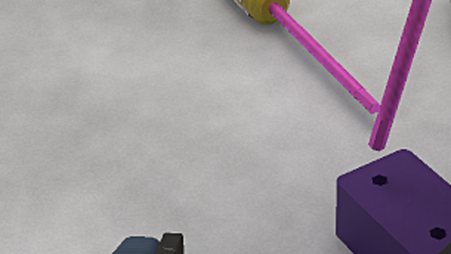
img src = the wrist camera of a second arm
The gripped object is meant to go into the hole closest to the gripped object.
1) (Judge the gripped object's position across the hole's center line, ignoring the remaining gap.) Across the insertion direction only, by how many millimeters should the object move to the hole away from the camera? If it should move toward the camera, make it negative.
-2 mm

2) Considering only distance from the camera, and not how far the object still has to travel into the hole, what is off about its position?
It is too far from the camera

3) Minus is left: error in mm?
-2 mm

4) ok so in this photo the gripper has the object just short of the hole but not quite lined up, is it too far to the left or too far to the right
too far to the left

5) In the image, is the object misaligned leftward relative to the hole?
Yes

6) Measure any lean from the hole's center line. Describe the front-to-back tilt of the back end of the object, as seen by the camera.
Leaning away from the camera

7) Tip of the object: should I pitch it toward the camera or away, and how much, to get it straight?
Away, 10°

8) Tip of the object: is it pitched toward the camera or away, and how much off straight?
Toward, 10°

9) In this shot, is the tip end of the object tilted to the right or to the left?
It's tilted to the left.

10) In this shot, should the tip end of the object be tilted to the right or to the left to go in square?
It should be tilted to the right.

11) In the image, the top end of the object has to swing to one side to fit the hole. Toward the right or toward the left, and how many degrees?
Toward the left, 13°
